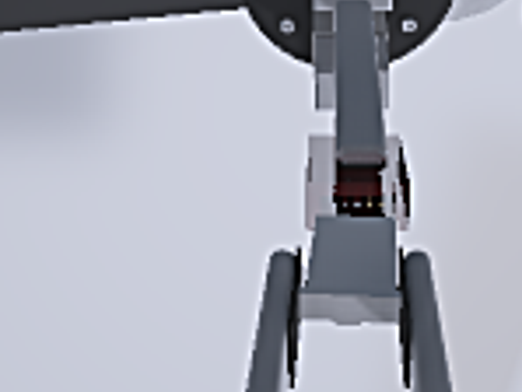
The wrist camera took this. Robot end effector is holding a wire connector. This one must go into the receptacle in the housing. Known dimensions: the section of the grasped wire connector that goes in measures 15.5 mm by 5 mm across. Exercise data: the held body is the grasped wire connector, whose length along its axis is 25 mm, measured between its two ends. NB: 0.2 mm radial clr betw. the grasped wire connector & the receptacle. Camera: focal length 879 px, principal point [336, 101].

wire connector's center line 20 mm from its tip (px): [350, 291]
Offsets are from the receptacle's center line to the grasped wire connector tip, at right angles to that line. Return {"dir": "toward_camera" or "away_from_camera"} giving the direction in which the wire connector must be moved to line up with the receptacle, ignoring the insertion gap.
{"dir": "away_from_camera"}
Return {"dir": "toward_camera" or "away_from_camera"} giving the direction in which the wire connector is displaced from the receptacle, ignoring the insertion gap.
{"dir": "toward_camera"}
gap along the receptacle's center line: 14.3 mm
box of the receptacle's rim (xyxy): [320, 195, 396, 219]
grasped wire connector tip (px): [356, 226]
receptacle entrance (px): [358, 207]
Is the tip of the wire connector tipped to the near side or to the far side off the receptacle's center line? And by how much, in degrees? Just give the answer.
near side, 6°
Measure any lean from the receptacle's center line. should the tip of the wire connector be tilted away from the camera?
yes
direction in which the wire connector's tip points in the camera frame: [0.07, -0.43, 0.90]
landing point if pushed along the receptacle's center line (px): [353, 194]
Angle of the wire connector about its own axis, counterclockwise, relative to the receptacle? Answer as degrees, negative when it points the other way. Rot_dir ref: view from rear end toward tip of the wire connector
0
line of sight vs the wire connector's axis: 34°
